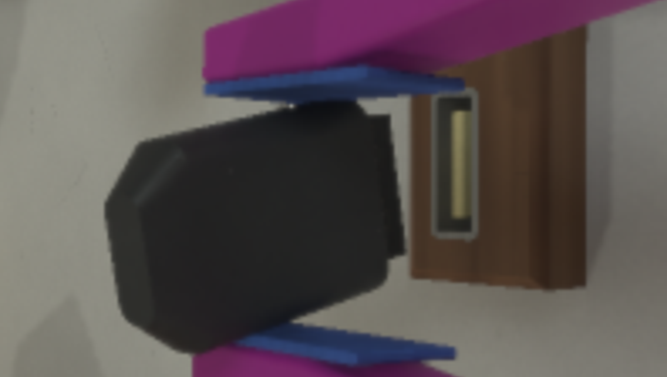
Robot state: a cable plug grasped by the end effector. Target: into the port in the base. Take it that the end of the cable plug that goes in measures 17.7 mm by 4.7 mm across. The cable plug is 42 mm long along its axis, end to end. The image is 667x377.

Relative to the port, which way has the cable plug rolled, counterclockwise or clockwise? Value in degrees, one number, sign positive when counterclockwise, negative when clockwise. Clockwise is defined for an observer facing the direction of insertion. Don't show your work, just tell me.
0
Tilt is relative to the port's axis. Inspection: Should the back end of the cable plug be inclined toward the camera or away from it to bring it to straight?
The back end should be inclined 2° away from the camera.
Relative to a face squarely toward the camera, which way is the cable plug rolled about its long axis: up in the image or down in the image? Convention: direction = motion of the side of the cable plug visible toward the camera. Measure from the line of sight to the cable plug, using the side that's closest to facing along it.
down
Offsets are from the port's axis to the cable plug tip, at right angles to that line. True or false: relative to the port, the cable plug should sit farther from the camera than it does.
True
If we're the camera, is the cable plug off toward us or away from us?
toward us
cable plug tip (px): (383, 183)
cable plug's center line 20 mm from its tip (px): (271, 217)
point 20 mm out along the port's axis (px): (349, 165)
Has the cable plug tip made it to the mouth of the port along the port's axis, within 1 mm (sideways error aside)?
no
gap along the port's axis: 1.7 cm
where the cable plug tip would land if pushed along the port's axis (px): (472, 182)
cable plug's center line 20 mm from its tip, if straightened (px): (265, 186)
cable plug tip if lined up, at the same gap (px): (366, 164)
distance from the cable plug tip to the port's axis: 0.4 cm
